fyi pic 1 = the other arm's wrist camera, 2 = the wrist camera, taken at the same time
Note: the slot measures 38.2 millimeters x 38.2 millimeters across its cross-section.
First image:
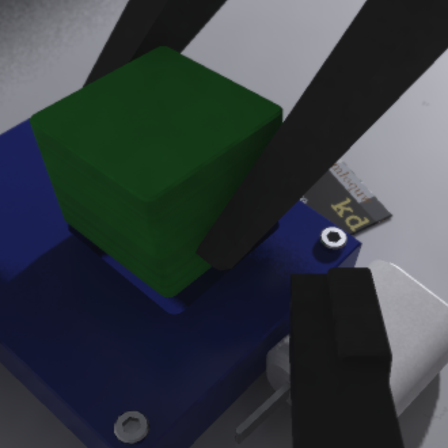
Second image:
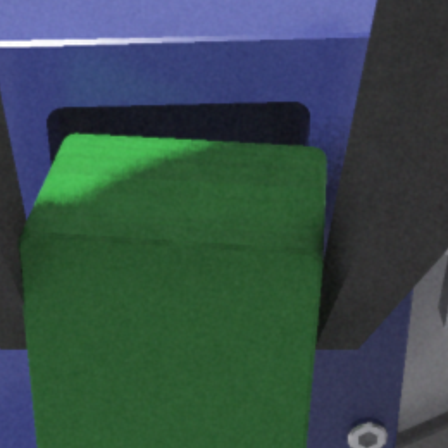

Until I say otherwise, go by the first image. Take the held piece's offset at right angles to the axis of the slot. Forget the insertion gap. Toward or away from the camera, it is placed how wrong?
Too much toward the camera

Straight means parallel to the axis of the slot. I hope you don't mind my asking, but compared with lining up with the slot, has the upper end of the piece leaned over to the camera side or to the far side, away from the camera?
Far side

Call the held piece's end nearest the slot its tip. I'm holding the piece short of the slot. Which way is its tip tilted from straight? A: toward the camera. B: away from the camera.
A

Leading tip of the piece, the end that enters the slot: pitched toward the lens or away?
Toward the lens

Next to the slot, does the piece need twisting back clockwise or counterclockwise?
counterclockwise

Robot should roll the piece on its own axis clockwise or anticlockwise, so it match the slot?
anticlockwise

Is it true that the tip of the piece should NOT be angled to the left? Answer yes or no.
no

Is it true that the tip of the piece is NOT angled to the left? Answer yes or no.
yes

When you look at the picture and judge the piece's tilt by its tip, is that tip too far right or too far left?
The tip is too far right.
